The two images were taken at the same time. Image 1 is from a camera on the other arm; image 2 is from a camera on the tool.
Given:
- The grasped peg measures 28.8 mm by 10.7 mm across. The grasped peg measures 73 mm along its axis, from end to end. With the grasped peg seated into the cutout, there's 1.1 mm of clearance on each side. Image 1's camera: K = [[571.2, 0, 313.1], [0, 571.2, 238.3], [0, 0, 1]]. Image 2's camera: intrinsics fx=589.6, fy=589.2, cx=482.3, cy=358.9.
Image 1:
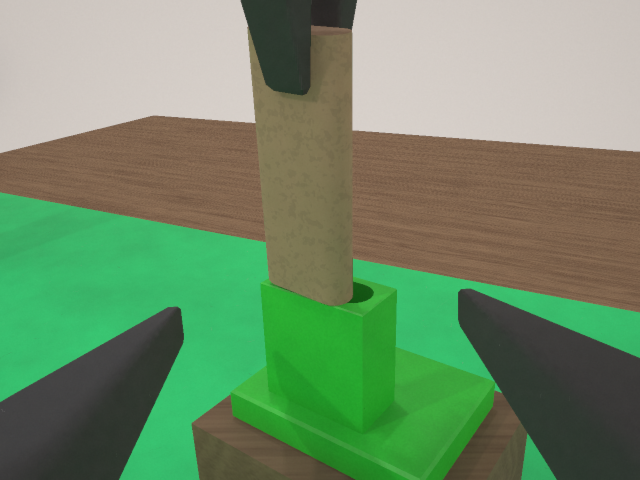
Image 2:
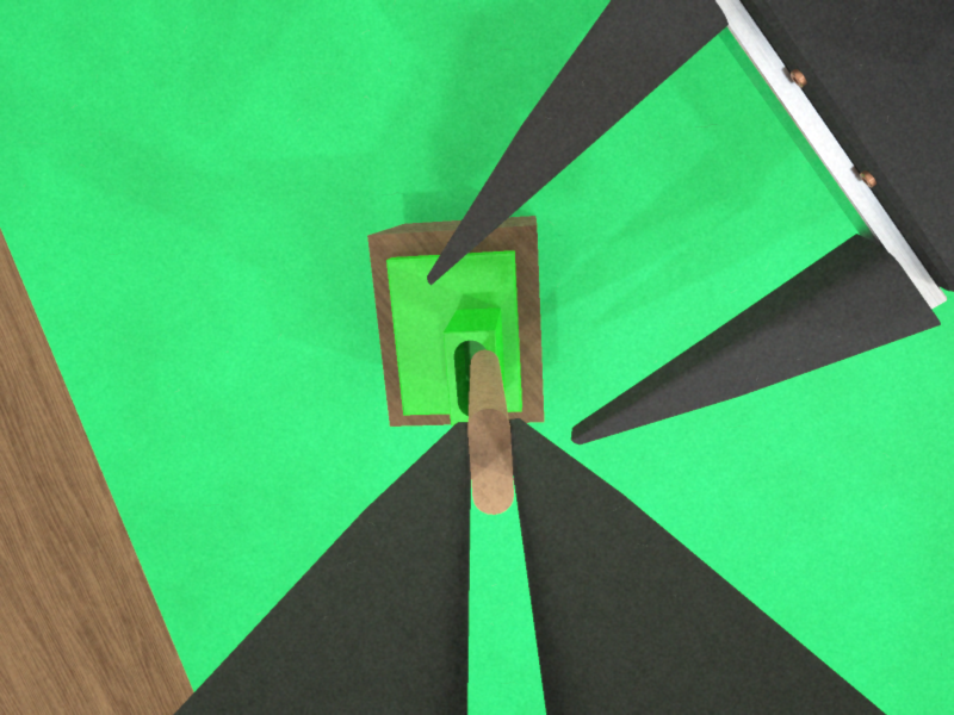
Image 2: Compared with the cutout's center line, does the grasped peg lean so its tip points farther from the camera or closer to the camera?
farther

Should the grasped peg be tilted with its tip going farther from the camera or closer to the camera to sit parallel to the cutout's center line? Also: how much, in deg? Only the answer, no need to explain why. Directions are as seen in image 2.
closer, 5°

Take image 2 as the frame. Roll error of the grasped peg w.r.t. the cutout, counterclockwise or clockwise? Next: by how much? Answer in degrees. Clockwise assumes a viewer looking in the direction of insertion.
0°

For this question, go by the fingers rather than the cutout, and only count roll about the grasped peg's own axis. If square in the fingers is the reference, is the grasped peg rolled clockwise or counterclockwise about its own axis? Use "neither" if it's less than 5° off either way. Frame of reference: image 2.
neither

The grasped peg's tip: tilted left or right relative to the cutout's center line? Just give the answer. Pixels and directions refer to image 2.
left

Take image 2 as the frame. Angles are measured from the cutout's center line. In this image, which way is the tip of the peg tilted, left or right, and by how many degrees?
Left, 4 degrees
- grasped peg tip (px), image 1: (309, 285)
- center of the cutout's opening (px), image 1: (327, 285)
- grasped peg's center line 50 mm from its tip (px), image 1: (302, 124)
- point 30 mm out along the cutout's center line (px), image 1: (324, 191)
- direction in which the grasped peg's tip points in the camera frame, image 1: [0.04, 0.87, 0.48]
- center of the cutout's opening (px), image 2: (472, 379)
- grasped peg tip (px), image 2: (486, 387)
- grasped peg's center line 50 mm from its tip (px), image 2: (489, 431)
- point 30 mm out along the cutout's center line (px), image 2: (463, 408)
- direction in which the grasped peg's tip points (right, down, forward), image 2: [-0.01, -0.21, 0.98]
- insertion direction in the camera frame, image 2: [0.08, -0.29, 0.95]
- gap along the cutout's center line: 1.4 mm
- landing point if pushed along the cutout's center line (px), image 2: (486, 386)
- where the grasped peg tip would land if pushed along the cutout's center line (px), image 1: (309, 289)

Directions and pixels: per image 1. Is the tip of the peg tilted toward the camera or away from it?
away
